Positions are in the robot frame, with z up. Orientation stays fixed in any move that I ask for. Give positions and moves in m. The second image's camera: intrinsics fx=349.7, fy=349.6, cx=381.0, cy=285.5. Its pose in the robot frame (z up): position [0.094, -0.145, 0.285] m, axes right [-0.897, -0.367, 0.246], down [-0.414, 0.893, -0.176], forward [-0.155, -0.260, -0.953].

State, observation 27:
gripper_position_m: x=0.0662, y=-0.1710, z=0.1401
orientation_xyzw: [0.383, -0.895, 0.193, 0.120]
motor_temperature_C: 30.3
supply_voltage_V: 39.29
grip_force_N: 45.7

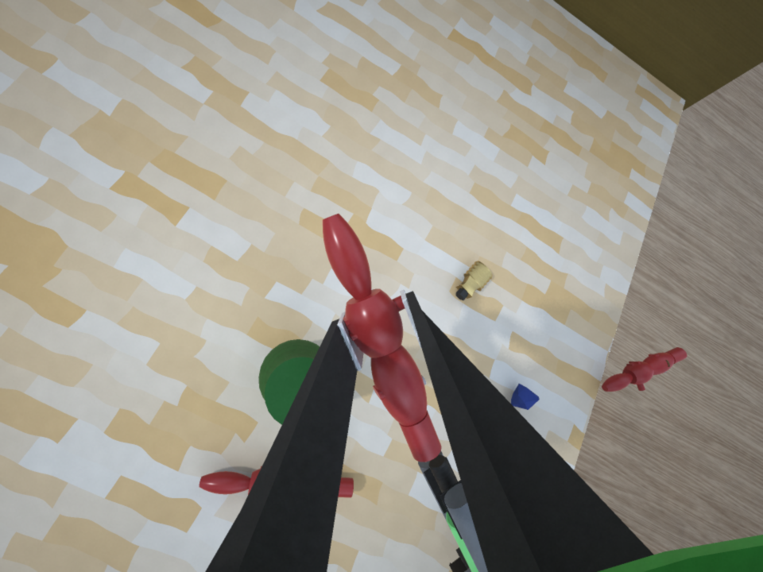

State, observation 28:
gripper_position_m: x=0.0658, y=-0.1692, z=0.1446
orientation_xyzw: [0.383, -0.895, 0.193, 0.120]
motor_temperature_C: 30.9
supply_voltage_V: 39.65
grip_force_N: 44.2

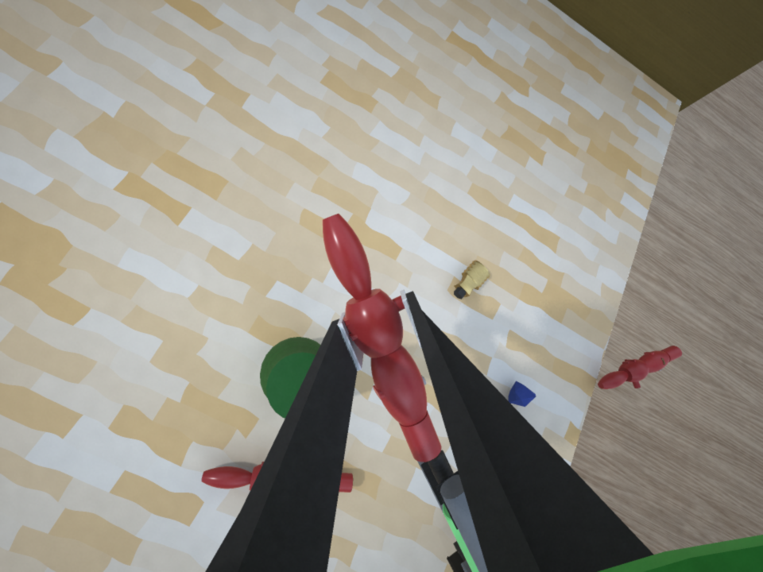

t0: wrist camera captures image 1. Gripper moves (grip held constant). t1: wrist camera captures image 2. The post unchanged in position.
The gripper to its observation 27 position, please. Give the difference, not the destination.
x=0.0004, y=-0.0018, z=-0.0045
